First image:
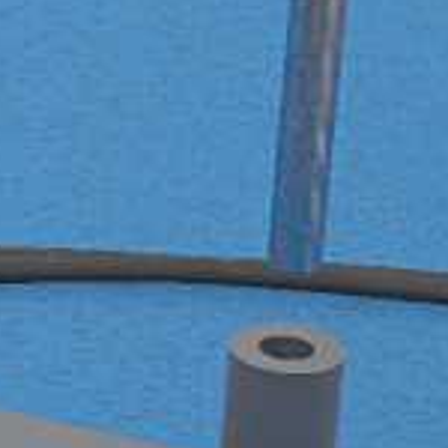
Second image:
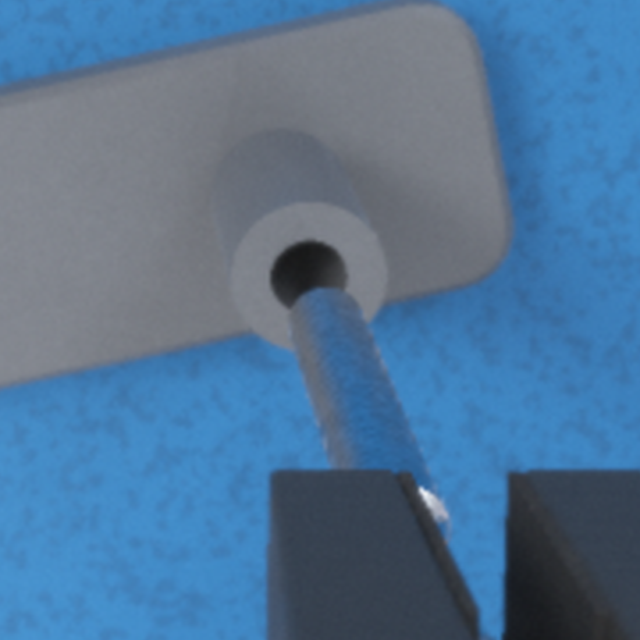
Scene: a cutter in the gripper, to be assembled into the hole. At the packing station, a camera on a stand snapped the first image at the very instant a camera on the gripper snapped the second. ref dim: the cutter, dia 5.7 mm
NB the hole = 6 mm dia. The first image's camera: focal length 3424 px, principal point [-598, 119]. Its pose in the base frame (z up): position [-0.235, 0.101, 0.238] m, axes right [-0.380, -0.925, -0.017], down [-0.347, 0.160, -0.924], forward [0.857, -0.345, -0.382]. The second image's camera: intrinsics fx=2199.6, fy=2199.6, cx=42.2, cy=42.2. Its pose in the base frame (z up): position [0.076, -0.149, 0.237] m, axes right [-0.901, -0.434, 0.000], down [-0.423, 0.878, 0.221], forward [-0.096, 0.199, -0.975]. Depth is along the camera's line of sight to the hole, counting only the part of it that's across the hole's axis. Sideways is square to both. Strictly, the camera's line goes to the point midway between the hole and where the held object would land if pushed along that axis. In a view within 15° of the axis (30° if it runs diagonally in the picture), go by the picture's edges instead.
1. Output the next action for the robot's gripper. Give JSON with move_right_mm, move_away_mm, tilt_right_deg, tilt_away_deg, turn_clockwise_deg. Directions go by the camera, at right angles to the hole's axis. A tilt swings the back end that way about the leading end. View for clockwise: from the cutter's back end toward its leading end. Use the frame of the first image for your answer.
{"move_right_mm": 0.0, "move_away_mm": 0.1, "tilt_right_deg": 0, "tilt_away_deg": 0, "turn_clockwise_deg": 0}
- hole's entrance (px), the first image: [286, 348]
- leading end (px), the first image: [294, 265]
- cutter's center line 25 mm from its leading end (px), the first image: [314, 44]
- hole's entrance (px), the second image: [308, 277]
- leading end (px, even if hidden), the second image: [324, 321]
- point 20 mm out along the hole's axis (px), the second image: [343, 372]
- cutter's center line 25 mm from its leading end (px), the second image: [375, 460]
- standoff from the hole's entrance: 9.7 mm
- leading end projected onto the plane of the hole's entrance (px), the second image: [309, 278]
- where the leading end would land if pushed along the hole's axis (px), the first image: [286, 348]
